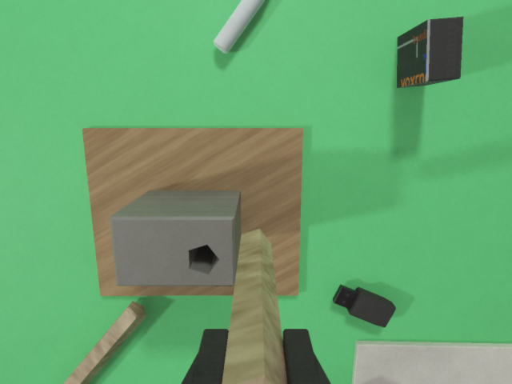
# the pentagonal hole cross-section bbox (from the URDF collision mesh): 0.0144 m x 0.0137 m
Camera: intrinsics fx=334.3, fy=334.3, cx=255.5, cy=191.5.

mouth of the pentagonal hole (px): [202, 259]
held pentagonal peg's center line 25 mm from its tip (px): [254, 267]
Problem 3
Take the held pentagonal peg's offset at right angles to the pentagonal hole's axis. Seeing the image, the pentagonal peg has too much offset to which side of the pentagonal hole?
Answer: The right
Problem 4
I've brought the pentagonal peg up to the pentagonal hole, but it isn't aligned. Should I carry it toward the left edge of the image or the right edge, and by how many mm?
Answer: The left edge, 21.1 mm
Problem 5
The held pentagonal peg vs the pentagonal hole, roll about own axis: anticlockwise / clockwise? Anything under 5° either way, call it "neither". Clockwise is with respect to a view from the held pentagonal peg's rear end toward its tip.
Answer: neither
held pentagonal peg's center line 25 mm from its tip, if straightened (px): [254, 267]
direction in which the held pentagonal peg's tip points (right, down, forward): [0.00, -0.21, 0.98]
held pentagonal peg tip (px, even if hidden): [254, 242]
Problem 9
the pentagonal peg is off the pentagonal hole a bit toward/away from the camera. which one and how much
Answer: toward, 12.8 mm
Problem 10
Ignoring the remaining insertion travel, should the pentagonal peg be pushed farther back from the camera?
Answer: Yes.
